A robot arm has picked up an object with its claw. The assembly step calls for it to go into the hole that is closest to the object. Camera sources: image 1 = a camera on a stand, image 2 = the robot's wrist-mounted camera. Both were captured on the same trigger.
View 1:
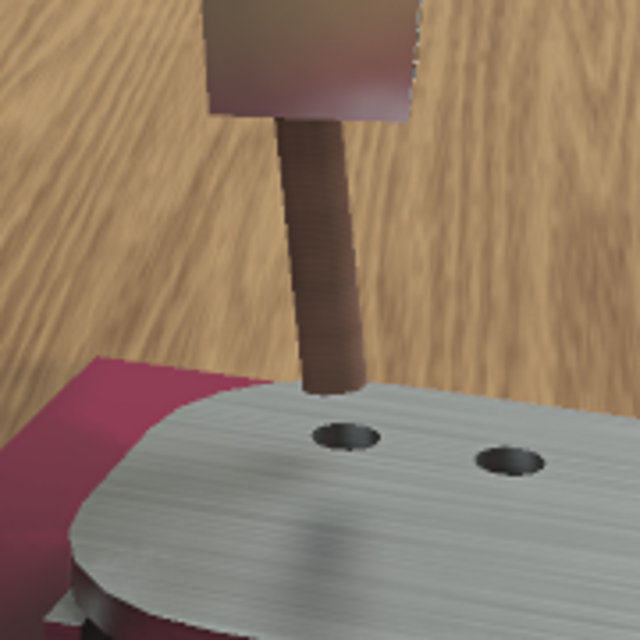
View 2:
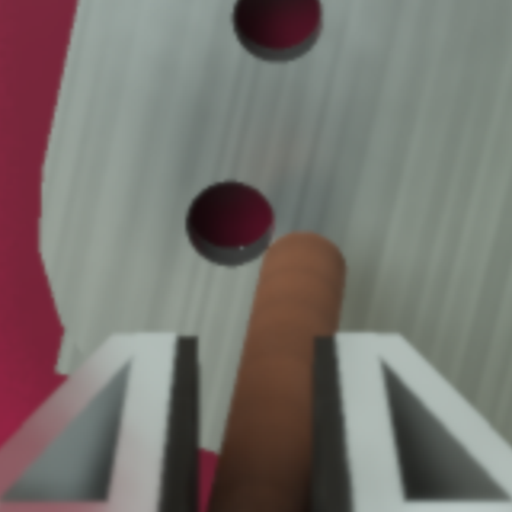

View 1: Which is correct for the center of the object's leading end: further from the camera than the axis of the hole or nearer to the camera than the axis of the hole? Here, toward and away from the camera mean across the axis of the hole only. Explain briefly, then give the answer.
View 1: tip at [335, 386], hole at [346, 436]
View 2: tip at [304, 270], hole at [230, 224]
Let g be the gap along the axis, d the offset away from view 1's camera, and s the offset to the right in view 1
s ≈ -1.1 mm
In view 1 it looks 4.1 mm out along the axis: 0.92 g + 0.4 d = 4.1
In view 2 it looks 4.7 mm across the axis (right is positive): -1.0 d - 0.08 s = 4.7
Solving: g = 6.5 mm, d = -4.6 mm
=> nearer
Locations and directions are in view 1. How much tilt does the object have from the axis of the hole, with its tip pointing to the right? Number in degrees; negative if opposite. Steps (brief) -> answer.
Tip at [335, 386]
20 mm back along its center line: [310, 145]
If it were straight, that would be at [344, 151]
The difference has a component of 34.4 px to the left
At about 12.72 px/mm, that's 34.4 / 12.72 = 2.7 mm
Its back end leans asin(2.7 / 20) = 8° that way, so its tip points to the right
=> 8
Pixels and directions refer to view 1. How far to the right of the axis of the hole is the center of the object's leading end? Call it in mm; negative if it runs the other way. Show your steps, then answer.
Tip at [335, 386], hole at [346, 436]
Gap along the axis ≈ 6.5 mm
Pushed straight in, it lands at [332, 458]
Its miss has a component of 12.9 px to the left
Scale that way ≈ 12.07 px/mm
Offset = 12.9 / 12.07 = 1.1 mm
=> -1.1
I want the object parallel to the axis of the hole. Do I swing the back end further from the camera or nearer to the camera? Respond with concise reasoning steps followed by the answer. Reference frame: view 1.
If it were straight, the object would be seen about 67° from end-on
It's seen about 74° from end-on
Its back end leans 74 - 67 = 7° further from the camera, so its tip points nearer to the camera
=> nearer
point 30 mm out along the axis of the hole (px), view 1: [360, 92]
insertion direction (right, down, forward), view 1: [0.01, 0.91, 0.41]
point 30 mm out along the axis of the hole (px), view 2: [223, 407]
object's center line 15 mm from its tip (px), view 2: [280, 395]
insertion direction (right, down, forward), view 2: [0.00, -0.21, 0.98]
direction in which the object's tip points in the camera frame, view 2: [0.11, -0.35, 0.93]
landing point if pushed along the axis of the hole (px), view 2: [301, 236]
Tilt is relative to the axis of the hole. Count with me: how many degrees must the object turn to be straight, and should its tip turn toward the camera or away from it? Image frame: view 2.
8 degrees, away from the camera.
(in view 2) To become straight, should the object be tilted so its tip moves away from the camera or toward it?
It should be tilted so its tip moves away from the camera.
